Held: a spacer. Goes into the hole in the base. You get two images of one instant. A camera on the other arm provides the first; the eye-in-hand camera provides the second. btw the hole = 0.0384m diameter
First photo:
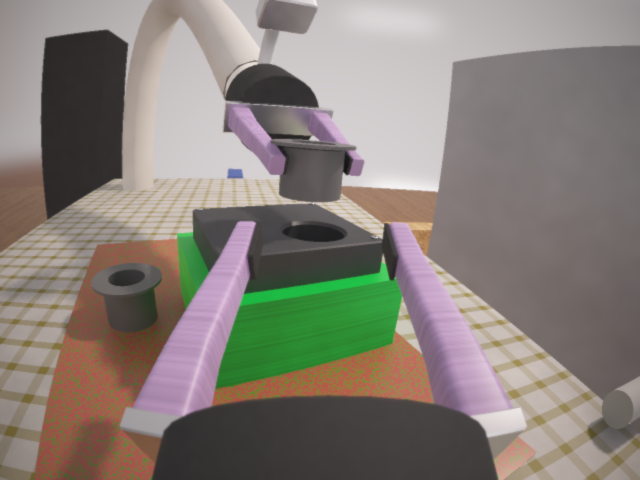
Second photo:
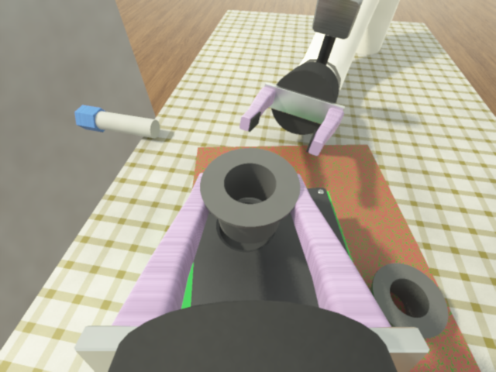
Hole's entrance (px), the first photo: [313, 230]
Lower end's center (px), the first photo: [309, 195]
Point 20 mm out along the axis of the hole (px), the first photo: [316, 198]
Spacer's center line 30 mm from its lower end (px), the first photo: [313, 146]
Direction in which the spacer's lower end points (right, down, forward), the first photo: [-0.08, 0.94, 0.32]
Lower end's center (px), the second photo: [249, 215]
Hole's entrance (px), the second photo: [246, 223]
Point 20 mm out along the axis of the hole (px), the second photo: [246, 208]
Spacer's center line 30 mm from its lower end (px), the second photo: [250, 185]
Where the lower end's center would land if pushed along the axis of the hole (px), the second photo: [248, 231]
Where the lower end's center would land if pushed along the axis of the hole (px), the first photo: [307, 227]
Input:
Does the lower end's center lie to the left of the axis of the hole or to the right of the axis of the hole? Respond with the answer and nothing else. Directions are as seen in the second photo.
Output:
Right
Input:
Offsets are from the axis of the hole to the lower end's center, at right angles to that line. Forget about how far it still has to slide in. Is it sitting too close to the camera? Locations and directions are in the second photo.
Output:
Yes
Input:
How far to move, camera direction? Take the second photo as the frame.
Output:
5.9 mm away from the camera.
